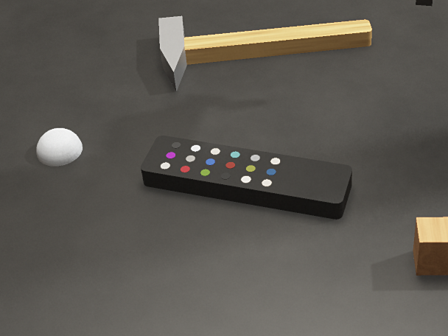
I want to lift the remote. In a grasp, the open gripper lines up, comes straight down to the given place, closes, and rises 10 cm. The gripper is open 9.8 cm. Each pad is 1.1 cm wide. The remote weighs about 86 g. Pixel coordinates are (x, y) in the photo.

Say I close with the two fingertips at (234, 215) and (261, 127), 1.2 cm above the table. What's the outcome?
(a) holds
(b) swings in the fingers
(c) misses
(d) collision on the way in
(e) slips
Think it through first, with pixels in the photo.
Way in: clear.
The fingers overlap it by 0.5 cm from their tips.
Width at the pads: 4.2 cm
Once gripped, the pads press on it head-on.
Weight: about 86 g
Center of mass: (246, 175), 0.2 cm horizontally from the middle of where it's gripped
The pads can hold that.
Answer: a
